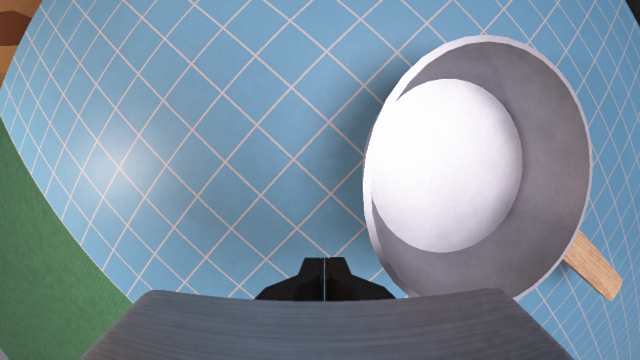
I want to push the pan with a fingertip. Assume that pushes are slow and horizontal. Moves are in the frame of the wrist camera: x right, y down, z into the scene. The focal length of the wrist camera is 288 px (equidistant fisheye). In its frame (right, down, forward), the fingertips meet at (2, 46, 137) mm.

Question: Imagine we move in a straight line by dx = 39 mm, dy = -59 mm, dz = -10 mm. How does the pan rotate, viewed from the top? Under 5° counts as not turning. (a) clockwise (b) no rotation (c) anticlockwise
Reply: a

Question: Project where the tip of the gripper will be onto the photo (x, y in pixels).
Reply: (410, 152)

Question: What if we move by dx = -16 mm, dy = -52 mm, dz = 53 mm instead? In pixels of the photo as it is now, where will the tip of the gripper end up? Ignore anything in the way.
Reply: (299, 170)

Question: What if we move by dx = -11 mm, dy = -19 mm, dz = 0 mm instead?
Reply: (301, 236)

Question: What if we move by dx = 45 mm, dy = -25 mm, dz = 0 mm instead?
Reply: (415, 223)

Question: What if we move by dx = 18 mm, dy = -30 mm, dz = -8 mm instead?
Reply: (365, 215)

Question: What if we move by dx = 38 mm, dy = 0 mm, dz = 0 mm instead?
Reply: (398, 271)

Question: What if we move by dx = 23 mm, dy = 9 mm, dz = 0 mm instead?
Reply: (369, 288)

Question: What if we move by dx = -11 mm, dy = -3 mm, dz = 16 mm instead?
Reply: (303, 259)

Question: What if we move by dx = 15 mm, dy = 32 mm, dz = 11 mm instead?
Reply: (350, 318)
